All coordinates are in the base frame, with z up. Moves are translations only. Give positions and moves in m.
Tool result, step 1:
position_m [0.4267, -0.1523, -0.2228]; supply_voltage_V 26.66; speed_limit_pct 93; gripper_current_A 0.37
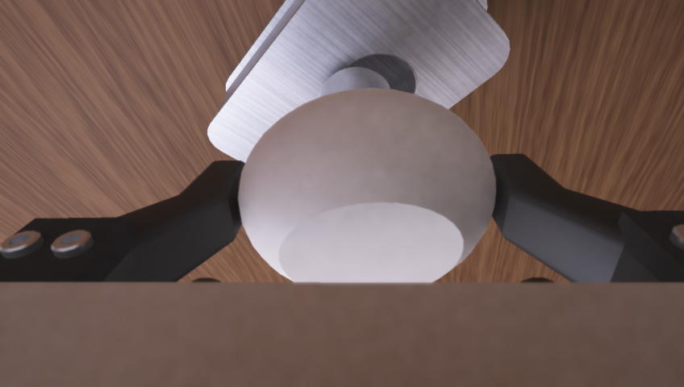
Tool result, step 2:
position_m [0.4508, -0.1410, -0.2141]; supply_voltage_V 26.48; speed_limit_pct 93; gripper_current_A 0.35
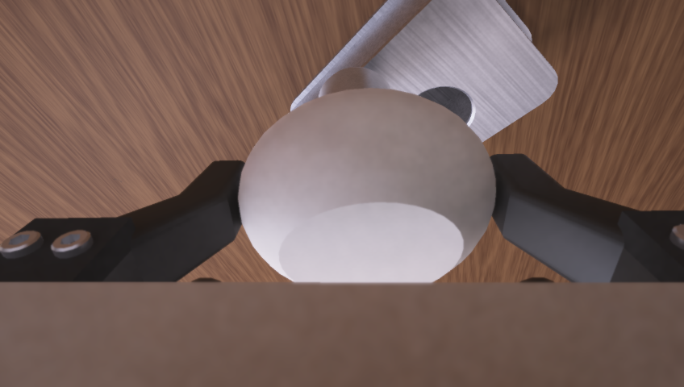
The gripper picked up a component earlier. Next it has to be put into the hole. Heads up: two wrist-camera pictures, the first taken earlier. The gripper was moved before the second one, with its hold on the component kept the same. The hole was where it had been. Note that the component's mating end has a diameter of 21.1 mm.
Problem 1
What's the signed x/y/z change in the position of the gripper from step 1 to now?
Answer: [0.0241, 0.0113, 0.0087]

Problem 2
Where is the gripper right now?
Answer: [0.4508, -0.1410, -0.2141]
